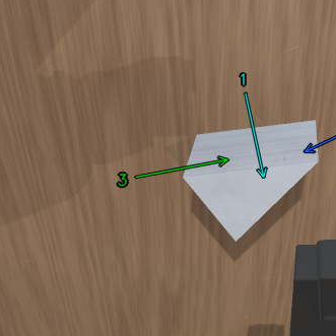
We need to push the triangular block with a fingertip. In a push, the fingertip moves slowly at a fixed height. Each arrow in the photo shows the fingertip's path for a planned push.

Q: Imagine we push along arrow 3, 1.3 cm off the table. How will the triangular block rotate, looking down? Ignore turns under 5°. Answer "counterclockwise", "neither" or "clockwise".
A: clockwise
